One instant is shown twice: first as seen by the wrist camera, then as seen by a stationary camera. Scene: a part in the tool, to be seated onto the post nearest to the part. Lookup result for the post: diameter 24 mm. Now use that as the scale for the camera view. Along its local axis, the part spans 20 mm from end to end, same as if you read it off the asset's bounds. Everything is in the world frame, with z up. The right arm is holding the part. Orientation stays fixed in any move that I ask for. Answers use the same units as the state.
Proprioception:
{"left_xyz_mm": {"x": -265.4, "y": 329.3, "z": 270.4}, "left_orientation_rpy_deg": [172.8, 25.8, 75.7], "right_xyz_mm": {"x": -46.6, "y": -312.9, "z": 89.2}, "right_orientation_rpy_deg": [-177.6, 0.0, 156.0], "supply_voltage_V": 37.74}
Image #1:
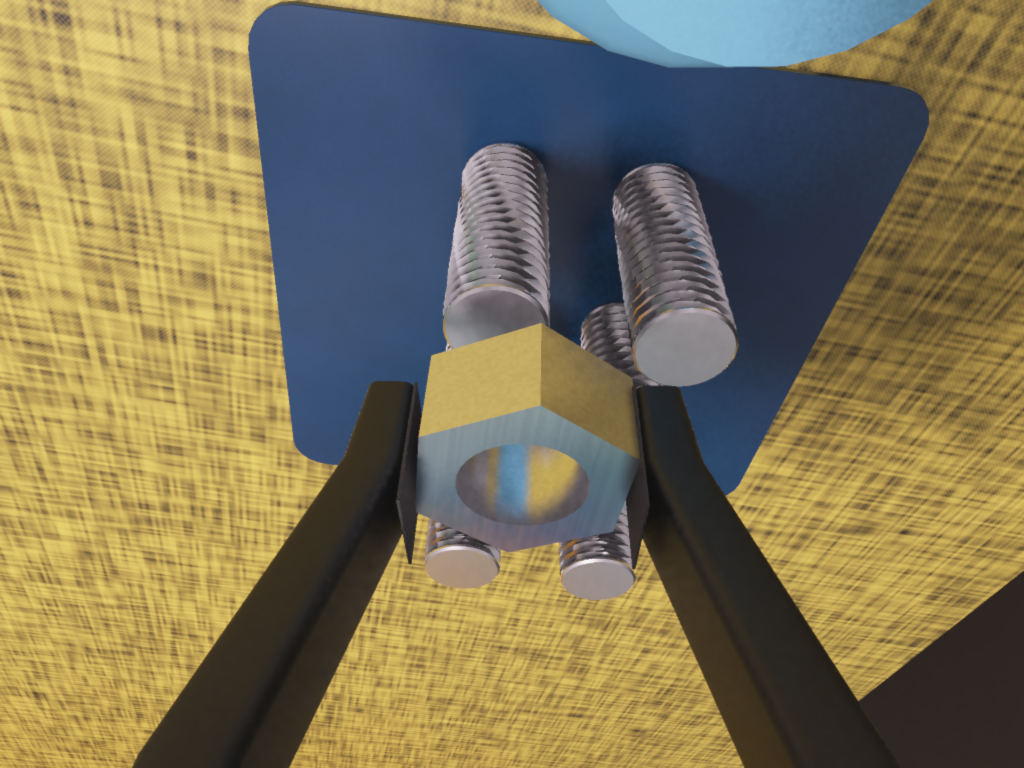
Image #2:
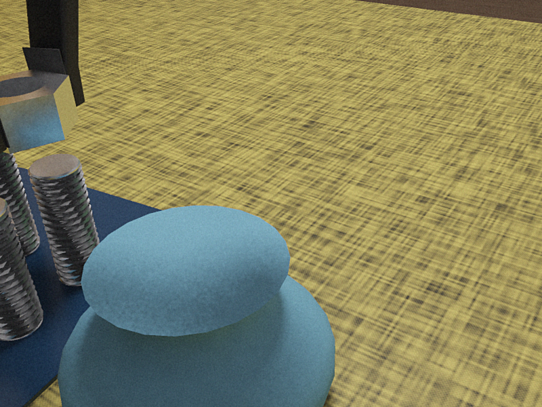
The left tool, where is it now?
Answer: {"x": -265.4, "y": 329.3, "z": 270.4}
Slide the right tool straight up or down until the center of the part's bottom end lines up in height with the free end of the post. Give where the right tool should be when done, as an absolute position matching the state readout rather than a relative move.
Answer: {"x": -46.6, "y": -312.9, "z": 69.7}
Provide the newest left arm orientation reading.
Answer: [172.8, 25.8, 75.7]
